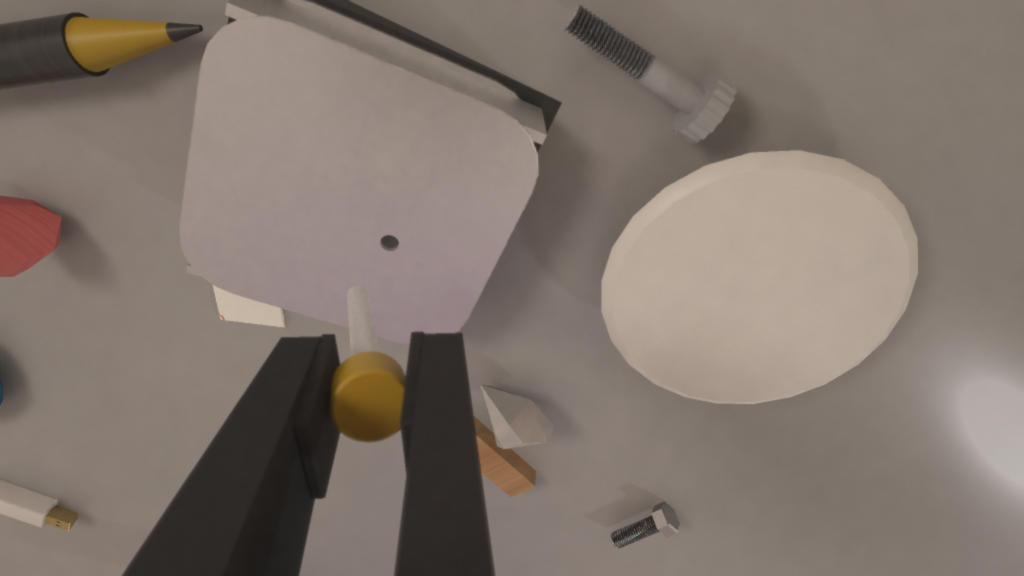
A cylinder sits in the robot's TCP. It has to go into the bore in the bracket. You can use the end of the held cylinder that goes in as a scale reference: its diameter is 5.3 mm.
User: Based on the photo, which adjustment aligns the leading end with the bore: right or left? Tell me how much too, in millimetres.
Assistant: 4.9 mm right

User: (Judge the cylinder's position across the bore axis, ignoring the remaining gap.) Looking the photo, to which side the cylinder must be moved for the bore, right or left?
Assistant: Right

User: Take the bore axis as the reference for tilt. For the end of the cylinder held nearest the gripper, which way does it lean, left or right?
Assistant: right

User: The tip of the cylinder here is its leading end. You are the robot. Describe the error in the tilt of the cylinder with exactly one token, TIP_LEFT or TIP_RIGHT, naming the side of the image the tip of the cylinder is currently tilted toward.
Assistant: TIP_LEFT

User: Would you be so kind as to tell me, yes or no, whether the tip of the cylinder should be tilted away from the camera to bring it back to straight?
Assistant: No

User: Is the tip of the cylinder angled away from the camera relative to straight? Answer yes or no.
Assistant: yes

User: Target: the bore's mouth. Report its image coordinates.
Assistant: [389, 243]

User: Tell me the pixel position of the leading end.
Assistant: [357, 295]

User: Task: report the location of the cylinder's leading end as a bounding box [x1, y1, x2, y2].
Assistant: [347, 285, 367, 304]

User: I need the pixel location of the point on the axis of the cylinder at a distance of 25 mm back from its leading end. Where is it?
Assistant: [361, 322]

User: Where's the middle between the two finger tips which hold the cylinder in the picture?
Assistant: [378, 367]

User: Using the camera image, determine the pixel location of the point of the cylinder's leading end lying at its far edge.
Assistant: [355, 304]

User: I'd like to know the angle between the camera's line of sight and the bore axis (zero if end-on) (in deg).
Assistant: 34

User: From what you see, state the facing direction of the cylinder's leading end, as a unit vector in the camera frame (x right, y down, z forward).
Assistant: [-0.27, -0.24, 0.93]

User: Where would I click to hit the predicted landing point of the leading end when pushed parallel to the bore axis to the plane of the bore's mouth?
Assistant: [372, 242]
